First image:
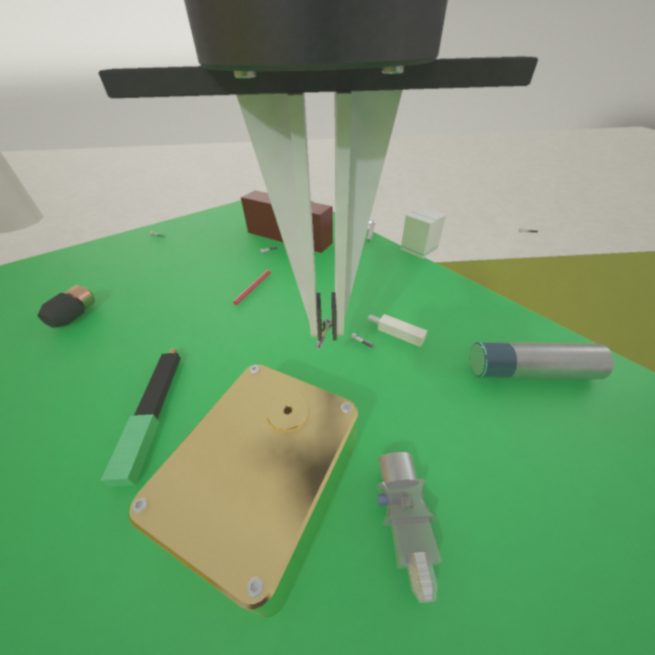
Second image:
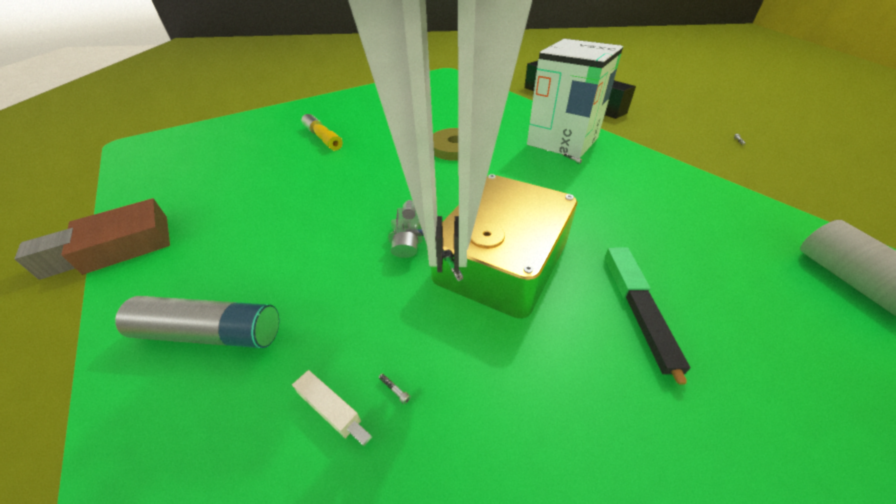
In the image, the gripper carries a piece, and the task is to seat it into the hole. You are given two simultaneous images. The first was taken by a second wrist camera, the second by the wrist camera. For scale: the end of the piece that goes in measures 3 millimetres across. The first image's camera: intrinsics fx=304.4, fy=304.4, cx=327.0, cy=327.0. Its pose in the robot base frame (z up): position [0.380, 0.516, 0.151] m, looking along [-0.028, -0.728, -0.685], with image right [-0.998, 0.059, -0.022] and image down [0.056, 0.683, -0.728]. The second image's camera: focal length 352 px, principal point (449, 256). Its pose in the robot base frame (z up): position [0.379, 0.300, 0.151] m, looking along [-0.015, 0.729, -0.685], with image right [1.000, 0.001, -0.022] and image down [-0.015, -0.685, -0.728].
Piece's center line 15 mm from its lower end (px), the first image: (326, 325)
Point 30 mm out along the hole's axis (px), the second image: (490, 183)
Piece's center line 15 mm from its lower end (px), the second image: (448, 256)
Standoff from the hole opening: 3 mm

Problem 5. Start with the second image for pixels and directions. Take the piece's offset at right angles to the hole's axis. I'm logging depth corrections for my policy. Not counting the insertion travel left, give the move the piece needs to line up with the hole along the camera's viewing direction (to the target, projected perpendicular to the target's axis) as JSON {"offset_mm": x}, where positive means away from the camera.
{"offset_mm": 35}

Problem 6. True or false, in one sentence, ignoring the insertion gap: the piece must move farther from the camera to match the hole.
True, it must move farther from the camera.
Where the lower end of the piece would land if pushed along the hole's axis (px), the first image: (318, 350)
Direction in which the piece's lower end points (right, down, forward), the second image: [0.35, 0.64, 0.69]
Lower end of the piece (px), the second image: (460, 277)
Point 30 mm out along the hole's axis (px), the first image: (278, 365)

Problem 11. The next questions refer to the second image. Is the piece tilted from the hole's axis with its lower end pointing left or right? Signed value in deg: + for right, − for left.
18.6

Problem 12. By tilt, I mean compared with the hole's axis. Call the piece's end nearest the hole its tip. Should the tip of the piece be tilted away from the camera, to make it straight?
No

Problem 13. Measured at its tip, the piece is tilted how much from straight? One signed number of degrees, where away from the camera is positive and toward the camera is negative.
+5.4°
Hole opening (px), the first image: (287, 409)
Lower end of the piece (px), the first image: (318, 347)

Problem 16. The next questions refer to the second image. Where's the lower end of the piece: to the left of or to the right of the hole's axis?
Left
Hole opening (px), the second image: (487, 233)
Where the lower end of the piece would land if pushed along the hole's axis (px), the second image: (460, 281)

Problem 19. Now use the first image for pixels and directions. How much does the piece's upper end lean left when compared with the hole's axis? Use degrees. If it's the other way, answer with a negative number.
-19.3

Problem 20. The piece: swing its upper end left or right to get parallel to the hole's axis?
Left

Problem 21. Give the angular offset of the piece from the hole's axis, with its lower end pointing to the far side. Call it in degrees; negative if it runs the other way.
-2.1
